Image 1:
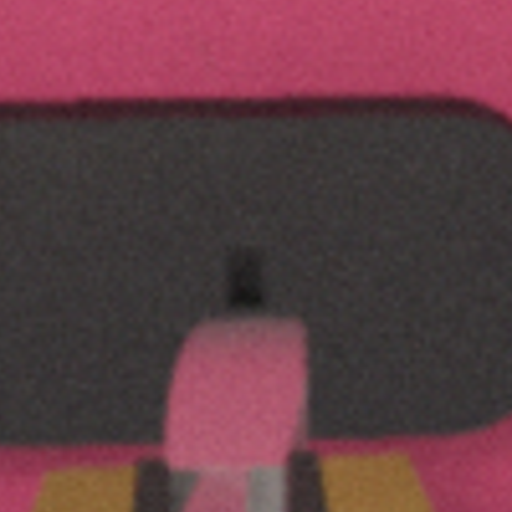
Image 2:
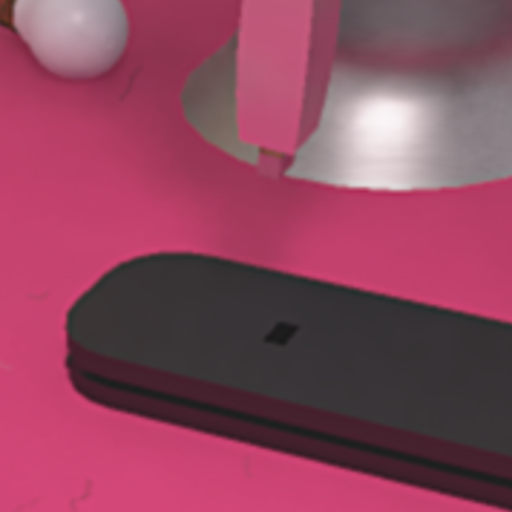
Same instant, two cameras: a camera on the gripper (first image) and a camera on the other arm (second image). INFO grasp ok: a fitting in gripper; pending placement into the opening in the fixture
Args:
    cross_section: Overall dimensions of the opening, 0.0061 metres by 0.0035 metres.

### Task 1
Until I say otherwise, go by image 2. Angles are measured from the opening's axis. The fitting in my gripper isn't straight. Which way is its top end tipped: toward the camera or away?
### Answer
Toward the camera.
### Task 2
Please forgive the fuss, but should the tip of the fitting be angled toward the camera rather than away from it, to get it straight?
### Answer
Yes
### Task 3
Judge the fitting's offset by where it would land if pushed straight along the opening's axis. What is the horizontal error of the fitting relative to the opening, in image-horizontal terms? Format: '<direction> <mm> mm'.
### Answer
left 1.2 mm
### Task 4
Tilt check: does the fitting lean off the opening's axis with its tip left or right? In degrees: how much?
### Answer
left, 4°
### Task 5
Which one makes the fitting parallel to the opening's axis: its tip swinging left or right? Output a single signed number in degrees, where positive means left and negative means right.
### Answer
-4
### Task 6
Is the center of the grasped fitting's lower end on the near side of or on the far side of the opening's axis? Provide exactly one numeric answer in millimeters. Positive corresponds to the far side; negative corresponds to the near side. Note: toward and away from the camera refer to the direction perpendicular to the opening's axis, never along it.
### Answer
-2.1
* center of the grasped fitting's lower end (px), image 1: (257, 350)
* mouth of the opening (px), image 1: (246, 277)
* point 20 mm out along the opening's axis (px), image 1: (251, 347)
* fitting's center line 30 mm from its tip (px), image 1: (233, 493)
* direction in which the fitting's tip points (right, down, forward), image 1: [0.00, -0.22, 0.98]
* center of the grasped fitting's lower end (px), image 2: (275, 168)
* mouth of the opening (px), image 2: (281, 333)
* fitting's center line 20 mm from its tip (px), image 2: (289, 34)
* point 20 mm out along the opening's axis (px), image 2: (283, 211)
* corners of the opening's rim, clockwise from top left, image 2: (278, 321), (300, 326), (284, 346), (262, 340)
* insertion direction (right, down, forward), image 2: [-0.04, 0.87, 0.50]
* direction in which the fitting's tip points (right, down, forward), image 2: [-0.11, 0.84, 0.53]
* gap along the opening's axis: 27.6 mm
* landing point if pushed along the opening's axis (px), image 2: (273, 341)
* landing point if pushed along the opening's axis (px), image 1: (249, 253)
